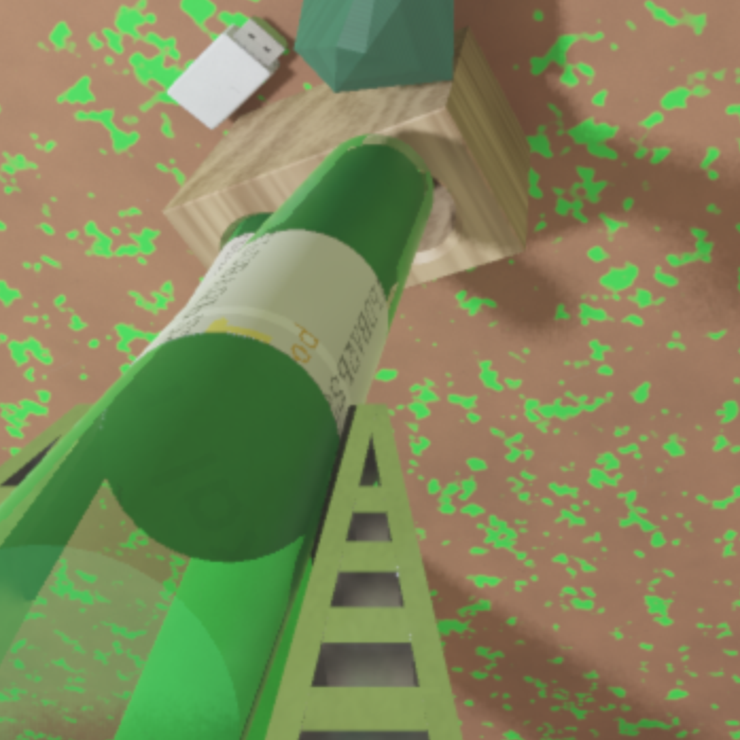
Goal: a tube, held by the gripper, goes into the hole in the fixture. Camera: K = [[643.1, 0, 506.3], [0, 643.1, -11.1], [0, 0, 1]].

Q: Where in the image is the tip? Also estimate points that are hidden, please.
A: [375, 190]

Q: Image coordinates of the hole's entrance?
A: [402, 217]

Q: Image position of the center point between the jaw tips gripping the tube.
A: [235, 425]

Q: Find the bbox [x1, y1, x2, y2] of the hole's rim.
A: [349, 172, 455, 258]

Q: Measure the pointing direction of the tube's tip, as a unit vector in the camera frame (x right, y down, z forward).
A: [0.03, -0.07, 1.00]

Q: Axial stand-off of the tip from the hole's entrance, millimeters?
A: 13.1 mm

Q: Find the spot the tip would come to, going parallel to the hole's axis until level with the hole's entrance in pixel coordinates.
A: [389, 156]

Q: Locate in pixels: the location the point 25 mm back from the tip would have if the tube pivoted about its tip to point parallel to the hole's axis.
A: [343, 274]

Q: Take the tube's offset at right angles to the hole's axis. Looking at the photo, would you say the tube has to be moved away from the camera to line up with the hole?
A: Yes

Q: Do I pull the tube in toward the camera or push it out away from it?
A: Push it out away from the camera, 17.0 mm.

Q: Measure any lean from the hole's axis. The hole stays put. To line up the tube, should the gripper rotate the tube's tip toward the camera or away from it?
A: Rotate the tip 17° toward the camera.

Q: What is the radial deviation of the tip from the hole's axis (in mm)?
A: 18.9 mm
